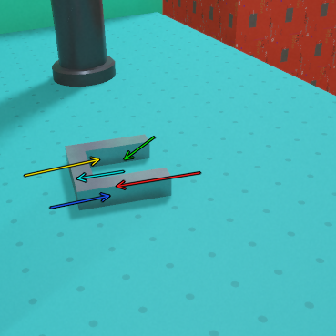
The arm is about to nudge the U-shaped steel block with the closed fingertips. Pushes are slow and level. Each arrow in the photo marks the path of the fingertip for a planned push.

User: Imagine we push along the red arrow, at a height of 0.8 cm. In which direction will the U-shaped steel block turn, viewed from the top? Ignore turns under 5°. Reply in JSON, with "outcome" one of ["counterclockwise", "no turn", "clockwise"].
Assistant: {"outcome": "clockwise"}

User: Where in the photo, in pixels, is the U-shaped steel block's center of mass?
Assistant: (106, 170)

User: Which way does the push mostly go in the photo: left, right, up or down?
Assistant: left

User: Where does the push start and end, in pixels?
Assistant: From (199, 172) to (117, 186)
